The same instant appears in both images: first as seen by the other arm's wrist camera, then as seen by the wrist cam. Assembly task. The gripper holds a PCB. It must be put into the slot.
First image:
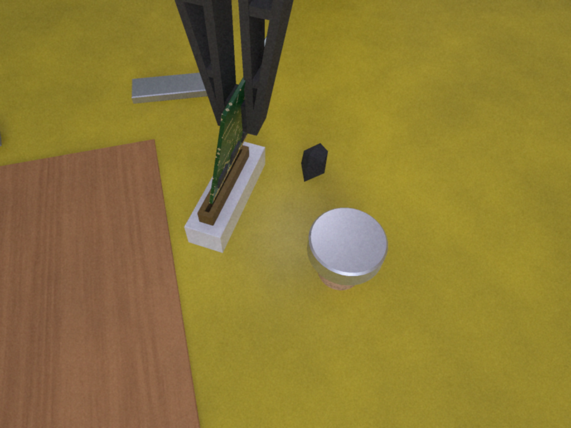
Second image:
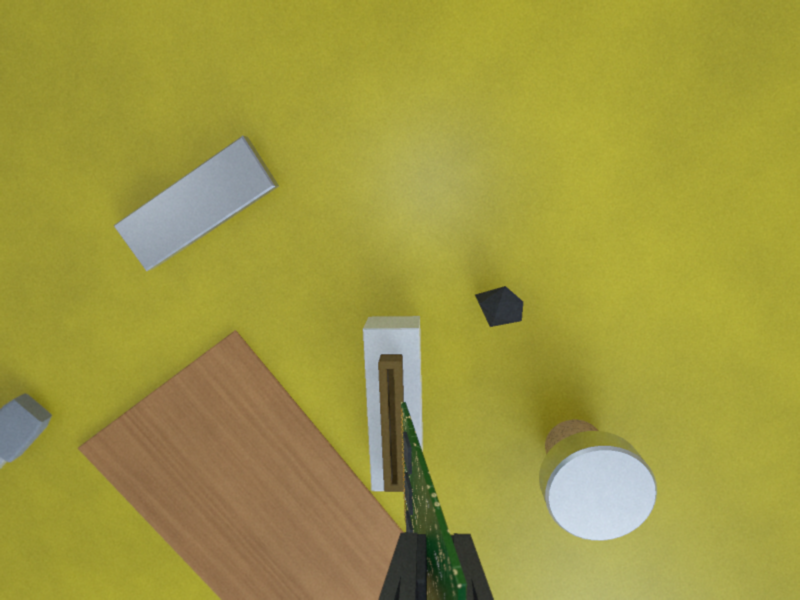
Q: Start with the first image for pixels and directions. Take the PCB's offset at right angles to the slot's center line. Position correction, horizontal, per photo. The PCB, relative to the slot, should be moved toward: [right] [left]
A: Left

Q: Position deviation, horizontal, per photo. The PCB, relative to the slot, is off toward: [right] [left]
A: Right

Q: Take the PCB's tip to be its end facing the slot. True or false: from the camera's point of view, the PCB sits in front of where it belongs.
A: True

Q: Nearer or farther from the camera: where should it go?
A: farther

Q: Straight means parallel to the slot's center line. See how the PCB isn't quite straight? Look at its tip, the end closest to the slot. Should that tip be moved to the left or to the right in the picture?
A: Right

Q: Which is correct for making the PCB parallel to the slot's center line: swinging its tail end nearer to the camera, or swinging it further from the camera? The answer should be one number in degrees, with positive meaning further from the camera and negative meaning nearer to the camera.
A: 9
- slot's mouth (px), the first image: (224, 178)
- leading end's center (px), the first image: (229, 167)
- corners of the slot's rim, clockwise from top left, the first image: (238, 148), (242, 149), (208, 212), (204, 210)
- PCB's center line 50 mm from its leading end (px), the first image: (242, 98)
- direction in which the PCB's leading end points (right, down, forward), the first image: [-0.21, 0.45, 0.86]
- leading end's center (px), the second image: (404, 462)
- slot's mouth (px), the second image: (392, 429)
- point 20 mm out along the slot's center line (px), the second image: (387, 462)
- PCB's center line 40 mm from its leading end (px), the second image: (432, 567)
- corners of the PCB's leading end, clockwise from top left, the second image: (400, 402), (405, 402), (408, 517), (404, 517)
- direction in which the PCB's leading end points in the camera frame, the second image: [-0.16, -0.30, 0.94]
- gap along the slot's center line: 14.5 mm
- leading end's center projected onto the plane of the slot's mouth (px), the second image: (407, 438)
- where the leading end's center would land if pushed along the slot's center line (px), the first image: (231, 186)
